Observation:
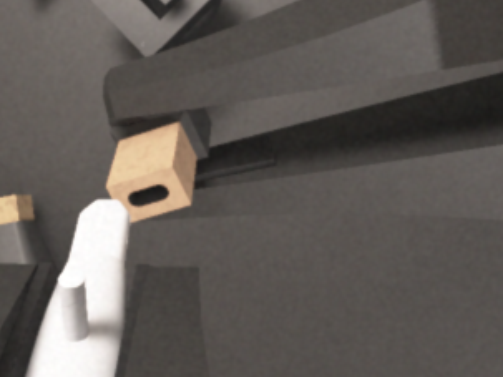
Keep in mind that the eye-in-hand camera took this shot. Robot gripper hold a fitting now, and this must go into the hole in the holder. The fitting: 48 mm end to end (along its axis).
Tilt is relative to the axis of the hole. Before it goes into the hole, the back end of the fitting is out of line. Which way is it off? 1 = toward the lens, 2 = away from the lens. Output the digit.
1
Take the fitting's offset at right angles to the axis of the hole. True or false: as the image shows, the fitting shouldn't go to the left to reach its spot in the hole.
True
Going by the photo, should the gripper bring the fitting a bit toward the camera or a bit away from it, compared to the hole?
A bit away from the camera, 12.9 mm.
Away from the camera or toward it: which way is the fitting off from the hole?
toward
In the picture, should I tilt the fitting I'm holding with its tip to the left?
No
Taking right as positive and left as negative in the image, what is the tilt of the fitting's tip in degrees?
-2.8°
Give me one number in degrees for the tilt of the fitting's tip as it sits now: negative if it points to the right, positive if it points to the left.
+2.8°
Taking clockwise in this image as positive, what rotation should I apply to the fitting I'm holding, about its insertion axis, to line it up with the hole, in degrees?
-21.7°
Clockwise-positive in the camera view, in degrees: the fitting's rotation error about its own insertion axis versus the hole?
21.7°
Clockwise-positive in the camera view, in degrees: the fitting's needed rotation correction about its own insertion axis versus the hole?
-21.7°
